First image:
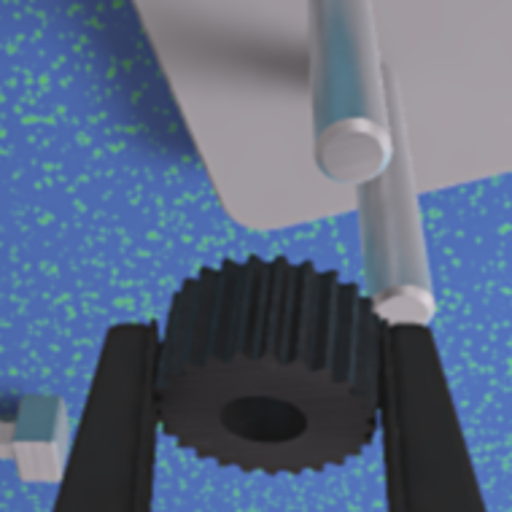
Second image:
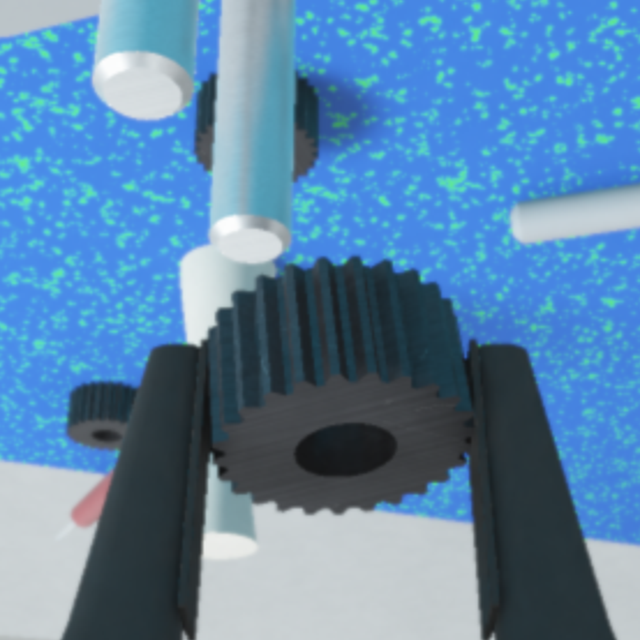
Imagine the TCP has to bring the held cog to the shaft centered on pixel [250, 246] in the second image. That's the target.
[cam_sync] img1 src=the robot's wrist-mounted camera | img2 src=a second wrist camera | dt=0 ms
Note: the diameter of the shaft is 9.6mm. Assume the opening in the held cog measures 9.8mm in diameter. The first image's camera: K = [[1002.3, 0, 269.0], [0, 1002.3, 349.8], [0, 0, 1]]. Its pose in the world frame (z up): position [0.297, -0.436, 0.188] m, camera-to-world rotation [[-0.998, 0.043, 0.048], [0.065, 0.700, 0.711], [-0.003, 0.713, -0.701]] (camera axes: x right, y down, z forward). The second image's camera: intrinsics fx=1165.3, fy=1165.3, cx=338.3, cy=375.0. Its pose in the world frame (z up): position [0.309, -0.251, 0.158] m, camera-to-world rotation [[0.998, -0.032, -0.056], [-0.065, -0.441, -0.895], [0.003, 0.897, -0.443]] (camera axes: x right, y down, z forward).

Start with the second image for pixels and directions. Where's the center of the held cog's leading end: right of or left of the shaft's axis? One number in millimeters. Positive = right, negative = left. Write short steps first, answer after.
Leading end at (332, 338), shaft at (250, 246)
Gap along the axis ≈ 18.1 mm
Pushed straight on, it lands at (332, 189)
Its miss has a component of 80.9 px right
Scale that way ≈ 8.96 px/mm
Offset = 80.9 / 8.96 = 9.0 mm
Final answer: 9.0
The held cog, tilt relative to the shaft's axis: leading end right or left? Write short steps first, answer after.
Leading end at (332, 338)
10 mm back along its center line: (342, 421)
If it were straight, that would be at (332, 429)
The difference has a component of 9.0 px right
At about 10.38 px/mm, that's 9.0 / 10.38 = 0.9 mm
Its back end leans asin(0.9 / 10) = 5° that way, so its leading end points left
Final answer: Left
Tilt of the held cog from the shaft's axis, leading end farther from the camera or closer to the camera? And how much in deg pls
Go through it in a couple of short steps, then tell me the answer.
If it were straight, the held cog would be seen about 62° from end-on
It's seen about 53° from end-on
Its back end leans 62 - 53 = 9° closer to the camera, so its leading end points farther from the camera
Final answer: Farther, 9 degrees
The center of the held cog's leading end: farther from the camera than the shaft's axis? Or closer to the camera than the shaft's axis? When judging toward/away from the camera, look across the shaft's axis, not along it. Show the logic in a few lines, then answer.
The second image: leading end at (332, 338), shaft at (250, 246)
The first image: leading end at (274, 324), shaft at (353, 156)
Let g be the gap along the axis, d the offset away from the second image's camera, and s the offset to the right in the second image
s ≈ 9.0 mm
In the second image it looks 8.9 mm out along the axis: 0.84 g + 0.54 d - 0.02 s = 8.9
In the first image it looks 18.3 mm out along the axis: 0.57 g - 0.81 d - 0.15 s = 18.3
Solving: g = 18.2 mm, d = -11.5 mm
Final answer: Closer
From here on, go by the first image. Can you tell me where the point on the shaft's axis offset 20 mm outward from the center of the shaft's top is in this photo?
(363, 263)
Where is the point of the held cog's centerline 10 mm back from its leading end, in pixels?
(266, 395)
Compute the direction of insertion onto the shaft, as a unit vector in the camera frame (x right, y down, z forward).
[0.00, -0.71, 0.70]
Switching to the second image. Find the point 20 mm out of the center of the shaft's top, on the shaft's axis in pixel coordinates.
(244, 402)
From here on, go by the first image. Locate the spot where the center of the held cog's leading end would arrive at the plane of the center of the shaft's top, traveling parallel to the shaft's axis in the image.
(274, 228)
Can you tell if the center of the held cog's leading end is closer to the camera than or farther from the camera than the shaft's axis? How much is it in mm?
Farther, 10.5 mm
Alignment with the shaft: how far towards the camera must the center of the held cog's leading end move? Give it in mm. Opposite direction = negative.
10.5
